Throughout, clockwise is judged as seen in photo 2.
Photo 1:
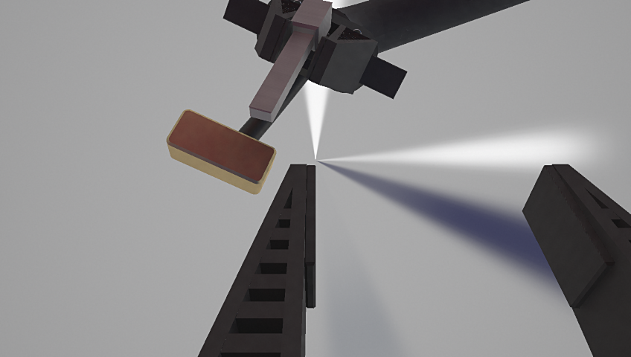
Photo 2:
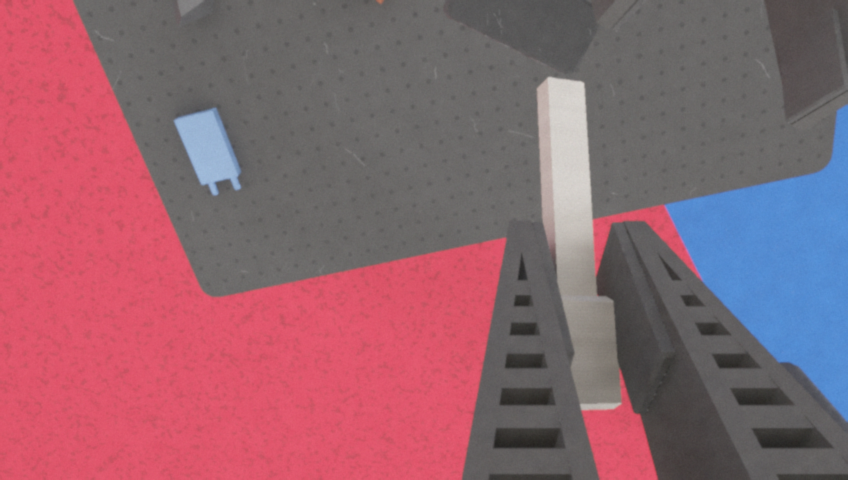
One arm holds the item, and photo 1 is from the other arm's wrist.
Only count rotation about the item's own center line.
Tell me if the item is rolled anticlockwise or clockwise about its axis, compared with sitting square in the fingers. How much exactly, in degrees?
clockwise, 15.1°

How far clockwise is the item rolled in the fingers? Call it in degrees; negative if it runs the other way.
15.1
